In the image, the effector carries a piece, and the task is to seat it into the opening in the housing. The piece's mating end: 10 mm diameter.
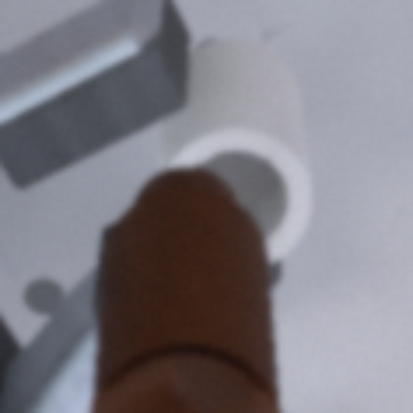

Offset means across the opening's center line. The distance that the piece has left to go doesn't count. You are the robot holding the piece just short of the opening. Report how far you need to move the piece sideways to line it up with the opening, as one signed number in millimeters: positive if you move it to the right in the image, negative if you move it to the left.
+5 mm
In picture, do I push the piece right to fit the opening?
Yes
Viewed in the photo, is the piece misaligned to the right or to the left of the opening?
Left
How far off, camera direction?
5 mm too close to the camera.
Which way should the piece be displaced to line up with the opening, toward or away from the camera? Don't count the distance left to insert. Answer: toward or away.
away
